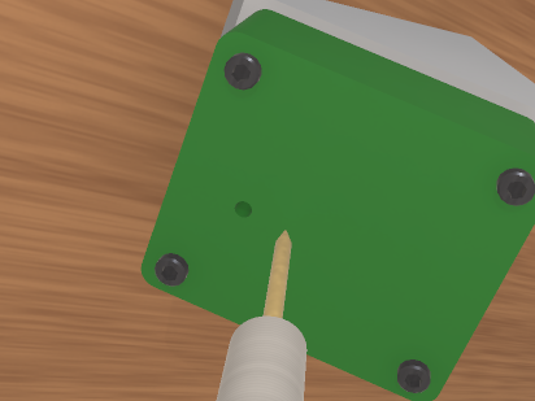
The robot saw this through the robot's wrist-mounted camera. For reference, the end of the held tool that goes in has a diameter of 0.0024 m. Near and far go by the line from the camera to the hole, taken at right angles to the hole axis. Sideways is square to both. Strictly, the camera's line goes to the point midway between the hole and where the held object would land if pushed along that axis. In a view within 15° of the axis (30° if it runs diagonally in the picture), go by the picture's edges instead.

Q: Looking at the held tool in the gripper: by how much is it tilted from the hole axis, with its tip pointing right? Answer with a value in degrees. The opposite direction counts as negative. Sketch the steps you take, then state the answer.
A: Tip at (285, 231)
30 mm back along its center line: (263, 379)
If it were straight, that would be at (222, 376)
The difference has a component of 37.6 px right
At about 9.13 px/mm, that's 37.6 / 9.13 = 4.1 mm
Its back end leans asin(4.1 / 30) = 8° that way, so its tip points left
Final answer: -8
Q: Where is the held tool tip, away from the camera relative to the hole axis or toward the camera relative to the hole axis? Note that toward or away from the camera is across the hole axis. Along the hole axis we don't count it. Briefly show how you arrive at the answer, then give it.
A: Tip at (285, 231), hole at (243, 209)
Gap along the axis ≈ 6.0 mm
Pushed straight in, it lands at (293, 211)
Its miss has a component of 21.2 px toward the camera
Scale that way ≈ 5.27 px/mm
Offset = 21.2 / 5.27 = 4.0 mm
Final answer: toward
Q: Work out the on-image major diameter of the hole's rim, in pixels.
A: 18
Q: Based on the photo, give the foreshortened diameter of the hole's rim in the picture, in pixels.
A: 15
